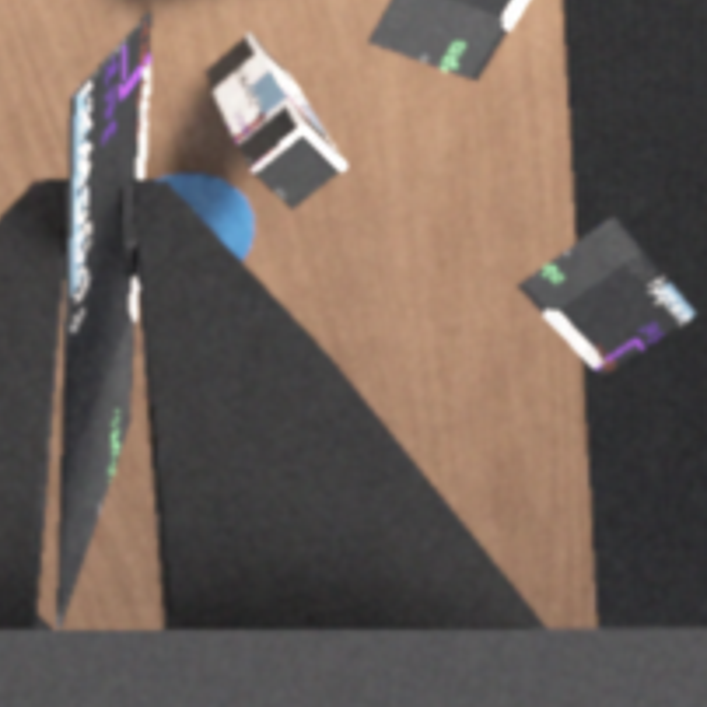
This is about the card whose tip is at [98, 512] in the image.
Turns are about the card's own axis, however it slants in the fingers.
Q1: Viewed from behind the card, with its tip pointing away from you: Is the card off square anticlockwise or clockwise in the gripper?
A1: clockwise
